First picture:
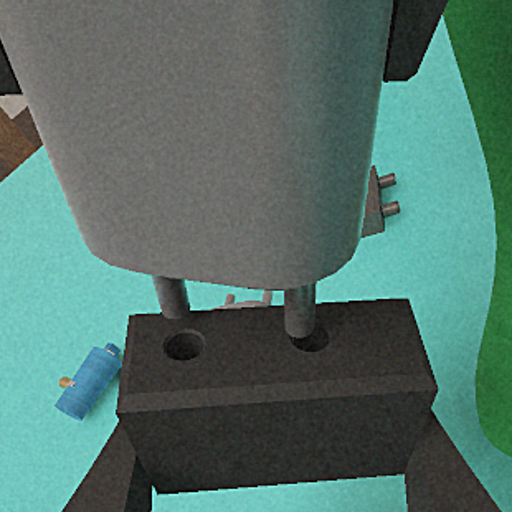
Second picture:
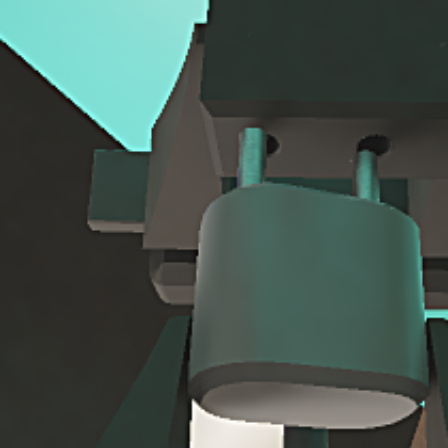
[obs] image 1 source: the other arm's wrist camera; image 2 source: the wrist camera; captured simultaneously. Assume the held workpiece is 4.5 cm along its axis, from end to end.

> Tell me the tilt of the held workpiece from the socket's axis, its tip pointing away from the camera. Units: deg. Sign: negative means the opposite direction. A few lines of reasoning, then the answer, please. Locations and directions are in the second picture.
Tip at (310,145)
30 mm back along its center line: (309,311)
If it were straight, that would be at (309,311)
The difference has a component of 0.0 px further from the camera
At about 2.8 px/mm, that's 0.0 / 2.8 = 0.0 mm
Its tail end leans asin(0.0 / 30) = 0° that way
Answer: 0
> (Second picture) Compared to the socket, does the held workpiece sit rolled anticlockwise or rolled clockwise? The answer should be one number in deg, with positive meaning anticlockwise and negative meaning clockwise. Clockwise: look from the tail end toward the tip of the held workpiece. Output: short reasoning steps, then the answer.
Across its tip, its midline runs from (241,131) to (375,158)
Matched to the socket, that would run from (240,145) to (380,146)
So it's rolled about 16° clockwise
Answer: -16
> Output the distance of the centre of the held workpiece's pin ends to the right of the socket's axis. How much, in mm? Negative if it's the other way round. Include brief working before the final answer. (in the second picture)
Tip at (310,145), socket at (318,147)
Gap along the axis ≈ 1.8 mm
Pushed straight in, it lands at (310,136)
Its miss has a component of 8.3 px to the left
Scale that way ≈ 5.95 px/mm
Offset = 8.3 / 5.95 = 1.4 mm
Answer: -1.4
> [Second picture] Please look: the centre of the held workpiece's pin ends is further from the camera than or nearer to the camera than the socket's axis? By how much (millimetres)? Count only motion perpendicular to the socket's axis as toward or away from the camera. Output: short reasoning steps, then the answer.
The second picture: tip at (310,145), socket at (318,147)
The first picture: tip at (237,320), socket at (248,340)
Let g be the gap along the axis, d the offset away from the second picture's camera, and s the offset to the right in the second picture
s ≈ -1.4 mm
In the second picture it looks -0.2 mm out along the axis: 0.78 g + 0.62 d = -0.2
In the first picture it looks 3.2 mm out along the axis: 0.68 g - 0.73 d - 0.02 s = 3.2
Solving: g = 1.8 mm, d = -2.6 mm
Answer: nearer, 2.6 mm
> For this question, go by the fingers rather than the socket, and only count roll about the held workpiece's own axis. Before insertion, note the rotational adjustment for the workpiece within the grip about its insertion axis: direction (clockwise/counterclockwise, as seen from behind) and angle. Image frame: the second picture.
Counterclockwise, 16°
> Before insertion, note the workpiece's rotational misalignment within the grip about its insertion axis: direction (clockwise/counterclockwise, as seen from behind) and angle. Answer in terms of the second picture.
Clockwise, 16°
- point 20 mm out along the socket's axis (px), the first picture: (236,223)
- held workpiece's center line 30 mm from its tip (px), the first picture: (211,105)
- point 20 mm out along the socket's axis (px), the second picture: (318,250)
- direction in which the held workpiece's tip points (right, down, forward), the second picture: [0.00, -0.93, 0.37]
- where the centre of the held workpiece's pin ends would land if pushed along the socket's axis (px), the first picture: (238,328)
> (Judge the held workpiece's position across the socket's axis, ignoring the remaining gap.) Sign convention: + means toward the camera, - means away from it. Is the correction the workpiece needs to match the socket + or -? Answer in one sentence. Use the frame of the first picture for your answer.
The correction is +.
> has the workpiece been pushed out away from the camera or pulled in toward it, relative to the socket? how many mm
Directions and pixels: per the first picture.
pushed out away from the camera, 2.6 mm
